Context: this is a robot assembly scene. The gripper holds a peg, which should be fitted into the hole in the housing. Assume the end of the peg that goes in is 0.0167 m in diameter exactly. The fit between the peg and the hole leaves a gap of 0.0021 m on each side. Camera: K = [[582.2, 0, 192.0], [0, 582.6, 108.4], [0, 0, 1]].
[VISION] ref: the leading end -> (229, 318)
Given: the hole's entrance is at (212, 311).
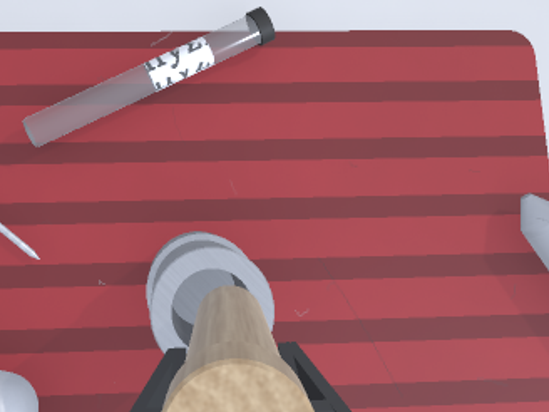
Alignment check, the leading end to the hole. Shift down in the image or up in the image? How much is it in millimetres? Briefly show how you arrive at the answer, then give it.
Leading end at (229, 318), hole at (212, 311)
Gap along the axis ≈ 0.8 mm
Pushed straight in, it lands at (229, 318)
Its miss has a component of 6.9 px down in the image
Scale that way ≈ 4.14 px/mm
Offset = 6.9 / 4.14 = 1.7 mm
Answer: up, 1.7 mm

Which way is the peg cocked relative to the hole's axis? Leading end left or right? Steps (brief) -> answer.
Leading end at (229, 318)
50 mm back along its center line: (233, 374)
If it were straight, that would be at (263, 371)
The difference has a component of 29.7 px left
At about 5.95 px/mm, that's 29.7 / 5.95 = 5.0 mm
Its back end leans asin(5.0 / 50) = 6° that way, so its leading end points right
Answer: right

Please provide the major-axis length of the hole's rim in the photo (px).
87 px

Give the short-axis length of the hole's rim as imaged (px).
82 px

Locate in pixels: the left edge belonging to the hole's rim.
(171, 311)

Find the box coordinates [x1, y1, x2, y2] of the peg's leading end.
[204, 292, 255, 345]

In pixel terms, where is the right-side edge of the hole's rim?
(253, 310)

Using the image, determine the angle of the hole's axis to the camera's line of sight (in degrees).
10°

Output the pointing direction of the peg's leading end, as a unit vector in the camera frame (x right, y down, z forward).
[0.05, 0.17, 0.98]
